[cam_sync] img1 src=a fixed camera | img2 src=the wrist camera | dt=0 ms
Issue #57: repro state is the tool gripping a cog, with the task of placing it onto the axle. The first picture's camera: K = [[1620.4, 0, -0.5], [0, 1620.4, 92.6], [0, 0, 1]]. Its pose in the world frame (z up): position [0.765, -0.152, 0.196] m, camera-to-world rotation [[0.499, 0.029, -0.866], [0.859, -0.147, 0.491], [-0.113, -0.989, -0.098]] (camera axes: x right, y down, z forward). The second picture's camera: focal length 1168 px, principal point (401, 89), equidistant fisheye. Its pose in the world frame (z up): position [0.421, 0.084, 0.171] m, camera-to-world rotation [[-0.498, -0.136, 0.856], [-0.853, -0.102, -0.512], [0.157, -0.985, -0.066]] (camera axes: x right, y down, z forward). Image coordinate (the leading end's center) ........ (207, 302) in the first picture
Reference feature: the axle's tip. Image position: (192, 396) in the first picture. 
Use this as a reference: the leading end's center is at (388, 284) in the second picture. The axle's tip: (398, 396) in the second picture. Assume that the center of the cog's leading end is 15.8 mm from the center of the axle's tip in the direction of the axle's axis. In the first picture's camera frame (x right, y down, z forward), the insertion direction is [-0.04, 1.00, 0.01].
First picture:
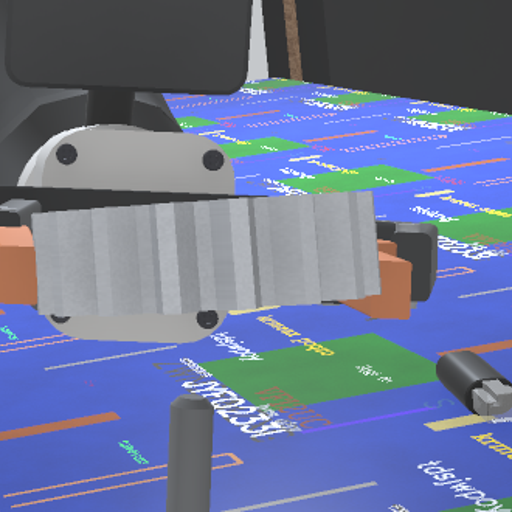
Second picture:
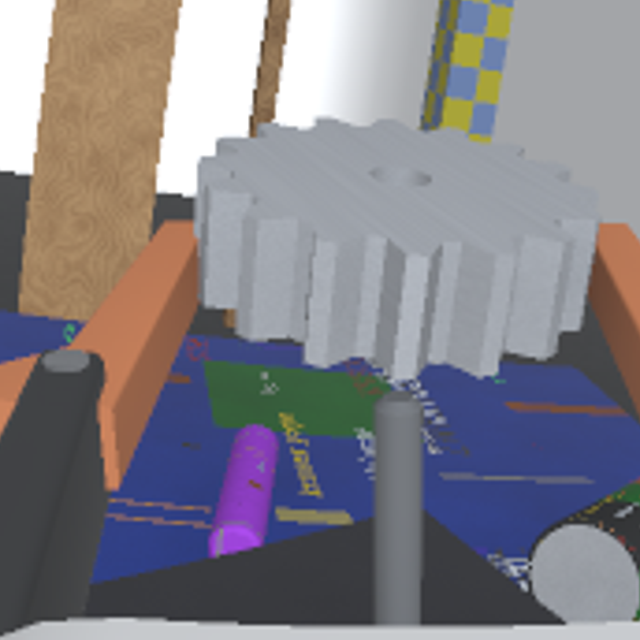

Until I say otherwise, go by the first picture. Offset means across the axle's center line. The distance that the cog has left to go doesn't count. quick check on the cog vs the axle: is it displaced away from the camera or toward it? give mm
toward the camera, 2.8 mm

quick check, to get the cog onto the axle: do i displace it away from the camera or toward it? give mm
away from the camera, 2.8 mm

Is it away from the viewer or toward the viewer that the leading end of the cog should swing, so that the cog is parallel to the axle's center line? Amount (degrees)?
Away, 5°

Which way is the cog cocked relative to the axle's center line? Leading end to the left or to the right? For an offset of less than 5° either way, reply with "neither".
Right

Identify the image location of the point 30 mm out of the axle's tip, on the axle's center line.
(200, 213)

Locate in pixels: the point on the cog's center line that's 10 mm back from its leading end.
(202, 240)

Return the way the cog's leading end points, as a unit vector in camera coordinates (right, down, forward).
[0.07, 0.99, -0.09]

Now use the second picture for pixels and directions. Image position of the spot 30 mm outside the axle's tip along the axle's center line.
(399, 191)

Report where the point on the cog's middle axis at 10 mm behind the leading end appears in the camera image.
(396, 218)

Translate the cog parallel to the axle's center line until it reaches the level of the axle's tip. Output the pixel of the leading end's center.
(388, 388)

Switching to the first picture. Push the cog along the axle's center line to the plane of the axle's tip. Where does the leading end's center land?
(203, 400)

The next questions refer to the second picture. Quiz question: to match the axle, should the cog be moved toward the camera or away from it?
Toward it

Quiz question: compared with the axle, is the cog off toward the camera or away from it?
Away from it

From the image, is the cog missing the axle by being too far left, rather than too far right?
Yes

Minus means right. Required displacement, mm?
-1.4 mm
